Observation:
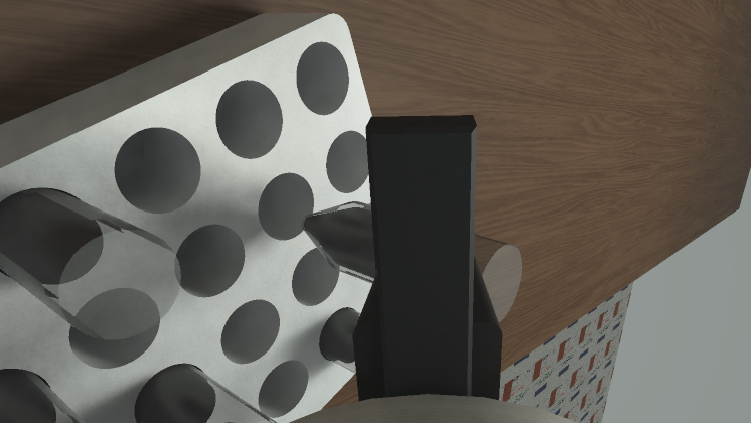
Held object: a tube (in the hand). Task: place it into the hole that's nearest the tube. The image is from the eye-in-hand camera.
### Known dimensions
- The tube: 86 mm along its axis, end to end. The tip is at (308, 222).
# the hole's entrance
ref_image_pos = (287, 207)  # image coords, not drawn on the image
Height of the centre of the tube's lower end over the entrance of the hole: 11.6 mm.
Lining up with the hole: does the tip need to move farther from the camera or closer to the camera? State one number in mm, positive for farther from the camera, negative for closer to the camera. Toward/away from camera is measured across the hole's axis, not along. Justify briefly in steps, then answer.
Tip at (308, 222), hole at (287, 207)
Gap along the axis ≈ 11.6 mm
Pushed straight in, it lands at (288, 216)
Its miss has a component of 4.1 px farther from the camera
Scale that way ≈ 2.02 px/mm
Offset = 4.1 / 2.02 = 2.0 mm
=> -2.0

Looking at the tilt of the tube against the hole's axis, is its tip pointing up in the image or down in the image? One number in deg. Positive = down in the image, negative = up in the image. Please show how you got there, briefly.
Tip at (308, 222)
50 mm back along its center line: (407, 255)
If it were straight, that would be at (407, 255)
The difference has a component of 0.0 px up in the image
At about 3.02 px/mm, that's 0.0 / 3.02 = 0.0 mm
Its rear end leans asin(0.0 / 50) = 0° that way
=> 0

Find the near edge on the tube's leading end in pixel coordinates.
(302, 220)

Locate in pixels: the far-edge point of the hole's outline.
(312, 215)

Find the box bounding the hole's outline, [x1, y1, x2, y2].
[258, 173, 314, 240]

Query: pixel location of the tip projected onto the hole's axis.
(307, 213)
